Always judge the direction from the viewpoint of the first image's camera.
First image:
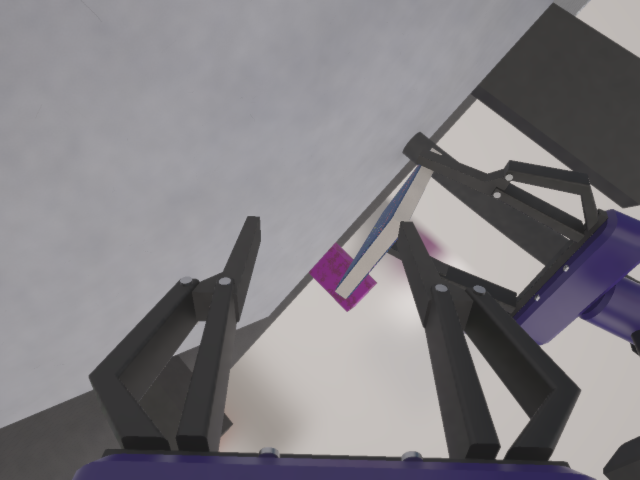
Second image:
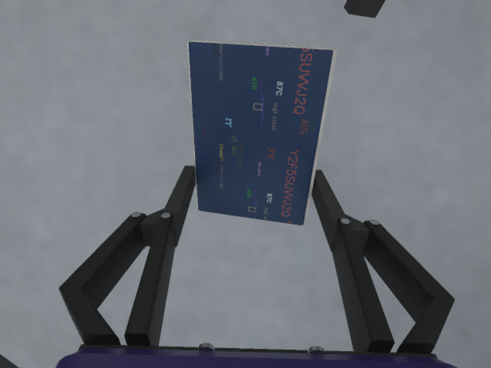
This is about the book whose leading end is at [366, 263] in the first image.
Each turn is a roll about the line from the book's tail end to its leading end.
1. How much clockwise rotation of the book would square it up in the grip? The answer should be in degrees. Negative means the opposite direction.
-10
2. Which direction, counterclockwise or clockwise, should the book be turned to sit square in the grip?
Counterclockwise
